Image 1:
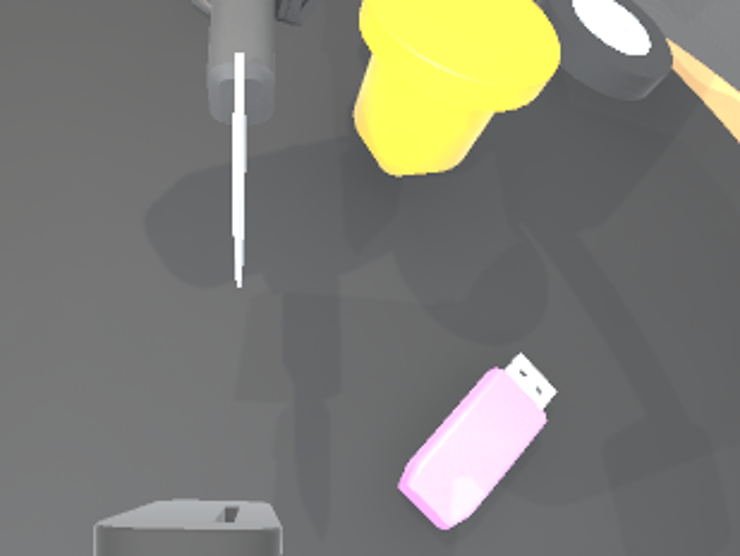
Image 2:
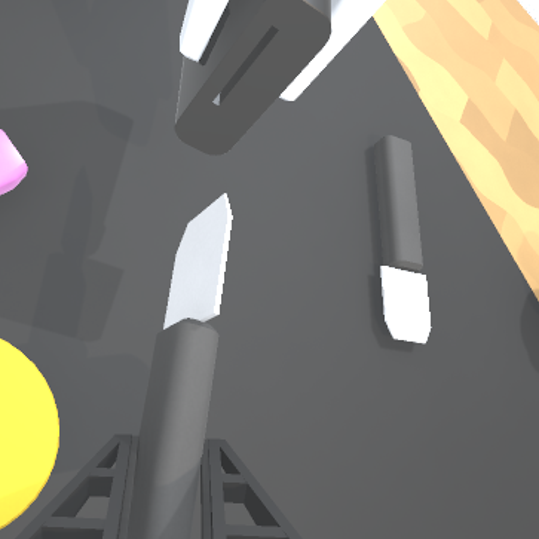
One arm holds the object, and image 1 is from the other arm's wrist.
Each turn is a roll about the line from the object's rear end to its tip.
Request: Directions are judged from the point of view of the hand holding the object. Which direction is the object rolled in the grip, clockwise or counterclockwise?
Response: Clockwise
